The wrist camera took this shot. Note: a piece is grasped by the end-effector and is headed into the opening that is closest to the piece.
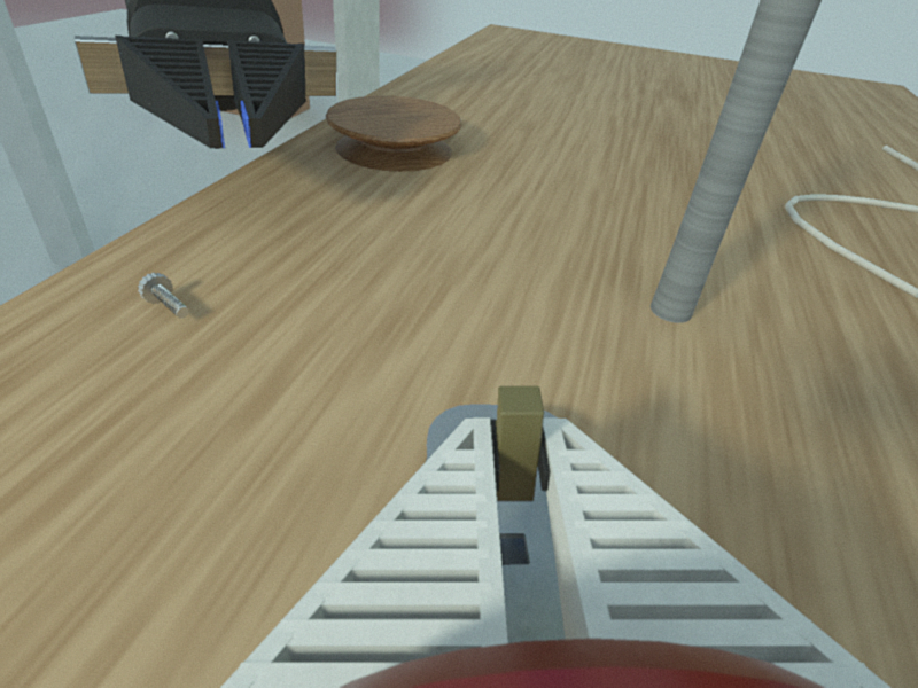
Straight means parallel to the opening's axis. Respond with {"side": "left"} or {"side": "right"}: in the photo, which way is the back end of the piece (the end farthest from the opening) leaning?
{"side": "left"}
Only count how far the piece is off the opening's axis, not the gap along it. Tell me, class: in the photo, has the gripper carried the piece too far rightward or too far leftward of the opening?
It has carried it too far leftward.
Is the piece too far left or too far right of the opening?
left
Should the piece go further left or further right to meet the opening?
right
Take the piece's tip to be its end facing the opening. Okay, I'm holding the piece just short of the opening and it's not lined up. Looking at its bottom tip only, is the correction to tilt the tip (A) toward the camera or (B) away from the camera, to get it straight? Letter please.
B
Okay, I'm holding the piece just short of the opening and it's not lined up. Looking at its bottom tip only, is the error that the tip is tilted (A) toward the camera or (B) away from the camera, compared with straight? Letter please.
A
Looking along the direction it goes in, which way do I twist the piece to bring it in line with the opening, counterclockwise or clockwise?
Twist it 3.4° counterclockwise.
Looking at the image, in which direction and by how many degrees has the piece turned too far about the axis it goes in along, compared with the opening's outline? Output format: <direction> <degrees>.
clockwise 3.4
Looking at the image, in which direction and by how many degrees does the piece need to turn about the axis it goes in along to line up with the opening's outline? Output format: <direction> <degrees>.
counterclockwise 3.4
